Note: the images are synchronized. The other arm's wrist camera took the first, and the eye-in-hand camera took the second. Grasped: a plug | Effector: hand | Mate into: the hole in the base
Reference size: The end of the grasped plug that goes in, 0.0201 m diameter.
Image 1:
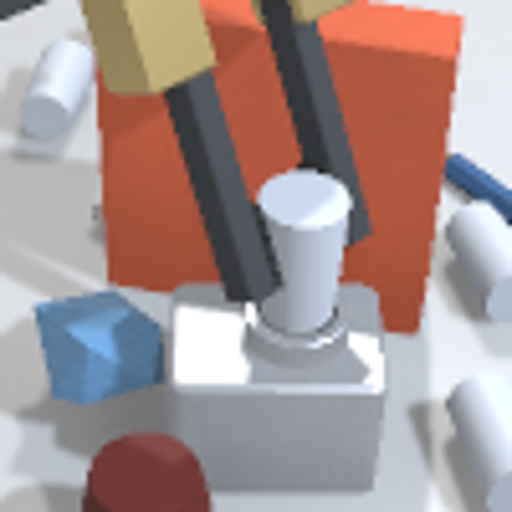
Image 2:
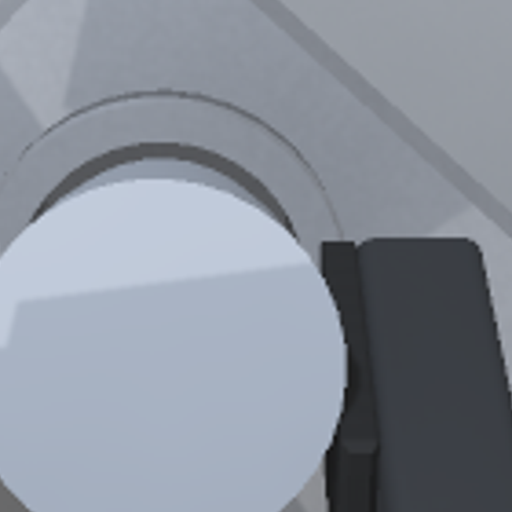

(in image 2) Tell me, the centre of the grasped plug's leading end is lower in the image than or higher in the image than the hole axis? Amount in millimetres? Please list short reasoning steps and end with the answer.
Tip at [161, 288], hole at [160, 287]
Gap along the axis ≈ 0.2 mm
Pushed straight in, it lands at [161, 288]
Its miss has a component of 0.4 px toward the bottom of the picture
Scale that way ≈ 14.08 px/mm
Offset = 0.4 / 14.08 = 0.0 mm
Answer: 0.0 mm
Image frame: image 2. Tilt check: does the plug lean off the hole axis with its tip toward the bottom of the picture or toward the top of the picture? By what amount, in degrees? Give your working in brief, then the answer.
Tip at [161, 288]
30 mm back along its center line: [156, 356]
If it were straight, that would be at [156, 362]
The difference has a component of 5.5 px toward the top of the picture
At about 17.18 px/mm, that's 5.5 / 17.18 = 0.3 mm
Its rear end leans asin(0.3 / 30) = 1° that way, so its tip points toward the bottom of the picture
Answer: down, 1°
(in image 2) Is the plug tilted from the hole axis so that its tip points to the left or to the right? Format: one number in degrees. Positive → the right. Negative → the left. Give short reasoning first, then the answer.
Tip at [161, 288]
30 mm back along its center line: [156, 356]
If it were straight, that would be at [156, 362]
The difference has a component of 0.2 px to the left
At about 17.37 px/mm, that's 0.2 / 17.37 = 0.0 mm
Its rear end leans asin(0.0 / 30) = 0° that way
Answer: 0
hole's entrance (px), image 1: [297, 307]
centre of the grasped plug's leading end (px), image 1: [296, 307]
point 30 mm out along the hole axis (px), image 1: [302, 213]
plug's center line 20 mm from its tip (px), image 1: [301, 245]
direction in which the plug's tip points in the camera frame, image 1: [-0.03, 0.73, 0.68]
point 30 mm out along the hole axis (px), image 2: [155, 360]
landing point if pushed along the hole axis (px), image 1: [296, 307]
